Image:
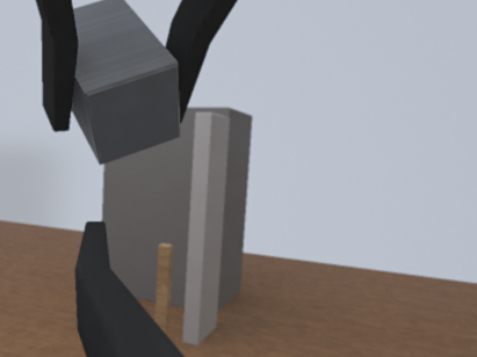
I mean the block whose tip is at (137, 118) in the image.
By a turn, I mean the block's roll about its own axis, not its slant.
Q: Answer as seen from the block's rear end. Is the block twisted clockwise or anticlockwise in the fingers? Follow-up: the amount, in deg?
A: Clockwise, 17°

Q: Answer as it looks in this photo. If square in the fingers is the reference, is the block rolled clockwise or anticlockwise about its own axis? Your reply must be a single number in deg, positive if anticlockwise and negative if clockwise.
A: 17
